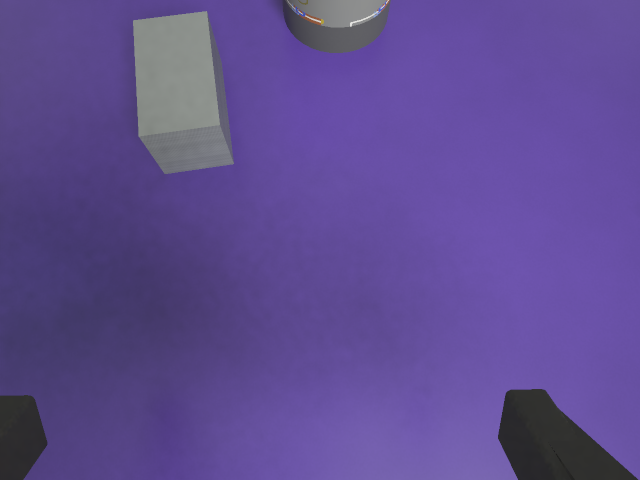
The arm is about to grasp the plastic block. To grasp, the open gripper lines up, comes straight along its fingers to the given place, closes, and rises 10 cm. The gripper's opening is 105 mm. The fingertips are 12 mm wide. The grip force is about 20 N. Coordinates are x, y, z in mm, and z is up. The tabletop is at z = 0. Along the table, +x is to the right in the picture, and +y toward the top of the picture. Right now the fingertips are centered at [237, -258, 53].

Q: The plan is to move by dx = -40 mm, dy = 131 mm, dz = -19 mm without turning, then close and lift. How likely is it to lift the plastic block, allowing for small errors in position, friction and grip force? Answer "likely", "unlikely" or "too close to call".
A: too close to call

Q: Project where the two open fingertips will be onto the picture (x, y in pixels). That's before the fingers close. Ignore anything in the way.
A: [30, 24] and [324, 23]

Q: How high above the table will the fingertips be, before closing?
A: 34 mm
